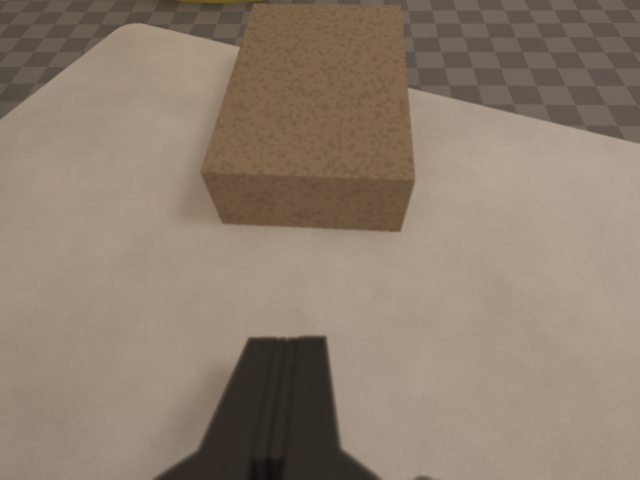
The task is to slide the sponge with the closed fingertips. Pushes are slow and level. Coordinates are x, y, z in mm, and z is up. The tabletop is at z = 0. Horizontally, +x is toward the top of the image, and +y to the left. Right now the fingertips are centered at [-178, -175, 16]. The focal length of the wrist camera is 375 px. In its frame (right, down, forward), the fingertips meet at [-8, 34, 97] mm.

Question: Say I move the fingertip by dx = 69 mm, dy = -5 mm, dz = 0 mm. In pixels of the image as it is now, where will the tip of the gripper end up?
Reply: [311, 171]

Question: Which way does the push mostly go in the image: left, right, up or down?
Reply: up

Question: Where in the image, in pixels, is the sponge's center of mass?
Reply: [319, 105]

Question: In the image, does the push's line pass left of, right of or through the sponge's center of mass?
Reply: Through it

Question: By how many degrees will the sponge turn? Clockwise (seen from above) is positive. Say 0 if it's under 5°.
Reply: 0
